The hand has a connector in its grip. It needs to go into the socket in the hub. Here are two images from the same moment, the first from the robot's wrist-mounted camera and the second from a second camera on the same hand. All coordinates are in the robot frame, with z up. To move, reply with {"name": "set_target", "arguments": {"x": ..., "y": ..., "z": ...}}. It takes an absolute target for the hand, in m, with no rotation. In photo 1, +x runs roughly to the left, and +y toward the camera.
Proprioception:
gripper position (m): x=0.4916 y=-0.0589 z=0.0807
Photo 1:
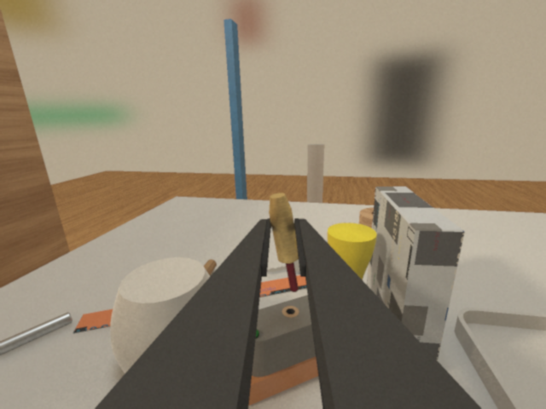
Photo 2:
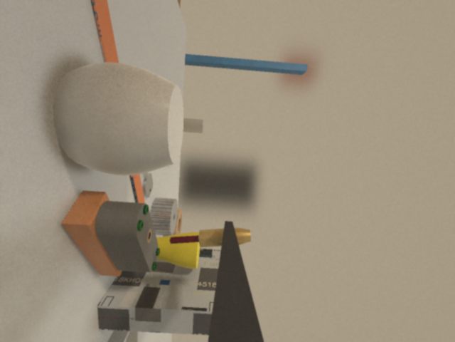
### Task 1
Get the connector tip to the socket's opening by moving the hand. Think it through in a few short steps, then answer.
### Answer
Now at x=0.4916 y=-0.0589 z=0.0807
Move by x=0.0020 y=-0.0005 z=-0.0124
x: 0.4916 + 0.0020 = 0.4936
y: -0.0589 - 0.0005 = -0.0594
z: 0.0807 - 0.0124 = 0.0683
Answer: {"name": "set_target", "arguments": {"x": 0.4936, "y": -0.0594, "z": 0.0683}}
